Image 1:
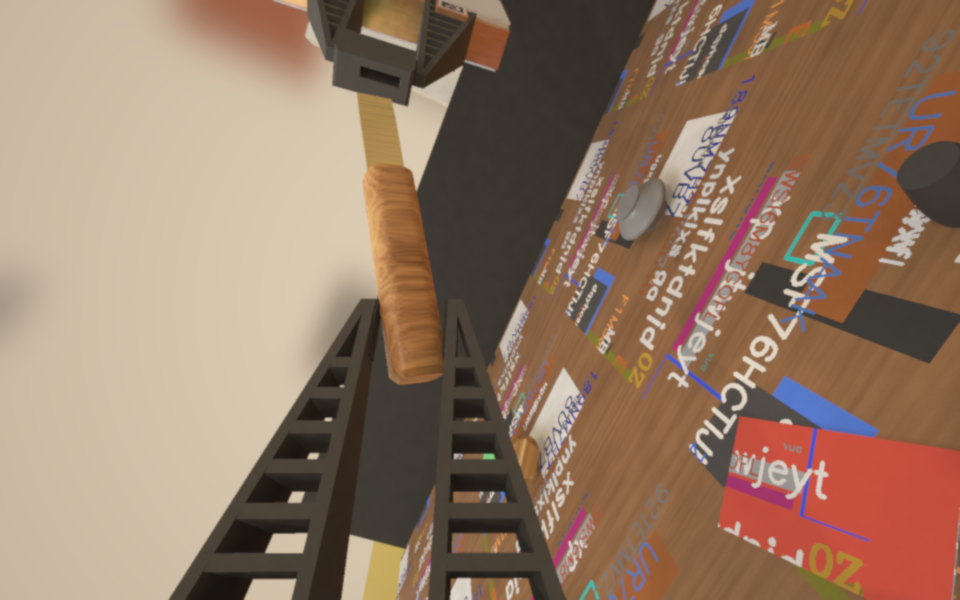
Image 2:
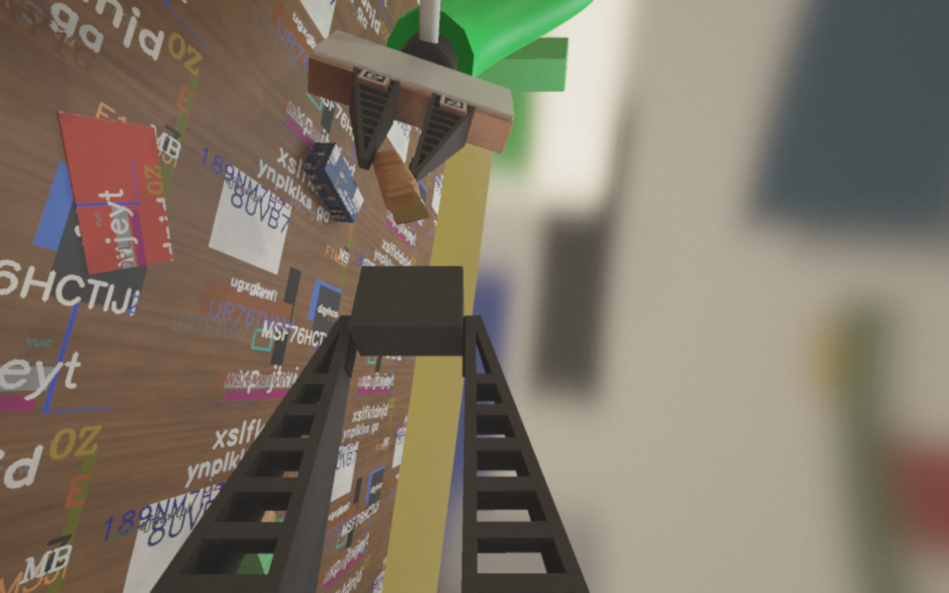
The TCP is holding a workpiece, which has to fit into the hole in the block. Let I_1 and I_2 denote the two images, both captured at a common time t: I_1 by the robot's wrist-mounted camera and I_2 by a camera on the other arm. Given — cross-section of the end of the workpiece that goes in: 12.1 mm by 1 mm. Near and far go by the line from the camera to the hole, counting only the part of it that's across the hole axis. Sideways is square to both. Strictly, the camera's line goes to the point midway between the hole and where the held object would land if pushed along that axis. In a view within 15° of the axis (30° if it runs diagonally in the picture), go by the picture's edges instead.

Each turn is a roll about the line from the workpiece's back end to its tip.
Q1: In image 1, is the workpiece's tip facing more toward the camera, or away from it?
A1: Away
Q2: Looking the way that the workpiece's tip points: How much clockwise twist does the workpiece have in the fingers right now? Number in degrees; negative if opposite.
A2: 25
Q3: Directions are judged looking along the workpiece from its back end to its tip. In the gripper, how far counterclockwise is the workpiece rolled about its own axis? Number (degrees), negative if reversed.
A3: -25
